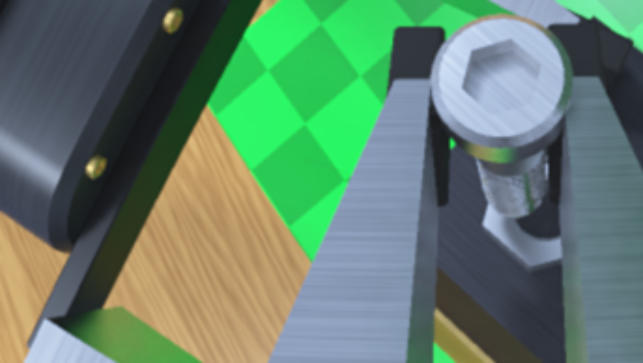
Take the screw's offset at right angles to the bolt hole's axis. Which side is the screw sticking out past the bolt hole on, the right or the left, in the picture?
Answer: left
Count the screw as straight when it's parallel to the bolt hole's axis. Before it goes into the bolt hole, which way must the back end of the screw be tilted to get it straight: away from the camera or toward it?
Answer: The back end must be tilted 10° away from the camera.
